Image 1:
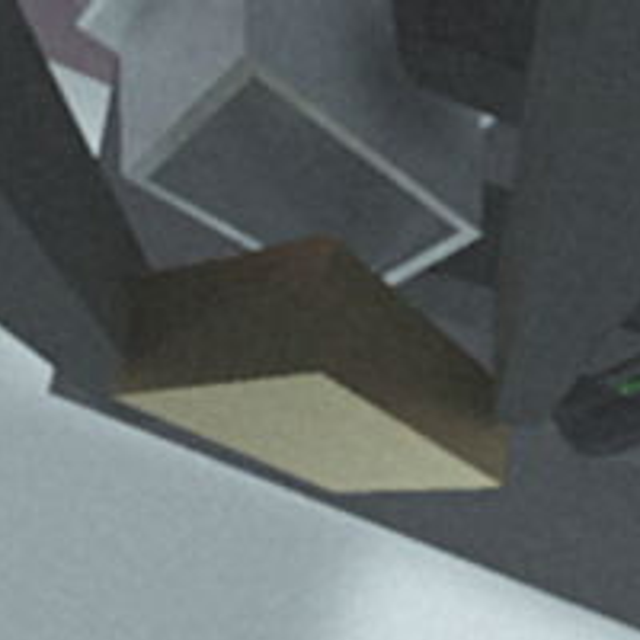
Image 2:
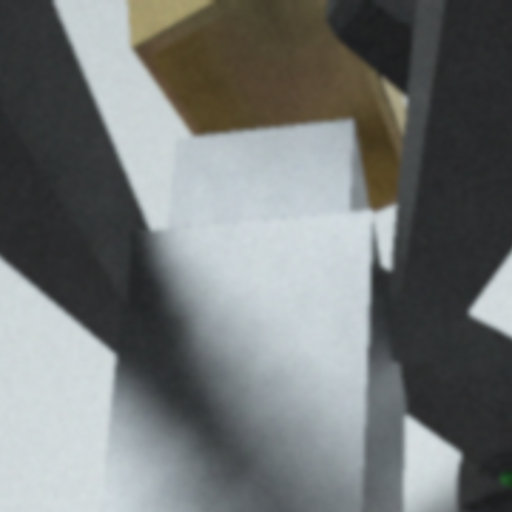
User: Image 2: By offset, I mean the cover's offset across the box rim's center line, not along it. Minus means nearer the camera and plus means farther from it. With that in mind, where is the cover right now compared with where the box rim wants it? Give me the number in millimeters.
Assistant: -3.6 mm
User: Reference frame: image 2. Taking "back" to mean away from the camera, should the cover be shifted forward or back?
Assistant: back
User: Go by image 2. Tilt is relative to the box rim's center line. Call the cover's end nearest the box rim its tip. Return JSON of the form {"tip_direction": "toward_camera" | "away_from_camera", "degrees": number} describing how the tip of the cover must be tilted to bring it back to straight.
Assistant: {"tip_direction": "away_from_camera", "degrees": 2.3}
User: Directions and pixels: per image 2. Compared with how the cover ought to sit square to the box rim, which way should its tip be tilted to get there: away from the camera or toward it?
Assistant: Away from the camera
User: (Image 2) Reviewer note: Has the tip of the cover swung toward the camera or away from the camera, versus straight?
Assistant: The tip has swung 2.3° toward the camera.
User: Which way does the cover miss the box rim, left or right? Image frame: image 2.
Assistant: left
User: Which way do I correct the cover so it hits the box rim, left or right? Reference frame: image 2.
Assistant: right
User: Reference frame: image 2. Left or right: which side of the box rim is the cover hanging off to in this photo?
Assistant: left
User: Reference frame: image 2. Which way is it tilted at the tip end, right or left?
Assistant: right
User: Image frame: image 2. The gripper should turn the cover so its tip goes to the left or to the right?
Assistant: So the tip goes to the left.
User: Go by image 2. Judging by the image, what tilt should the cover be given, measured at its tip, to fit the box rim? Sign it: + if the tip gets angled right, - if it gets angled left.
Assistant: -8.2°
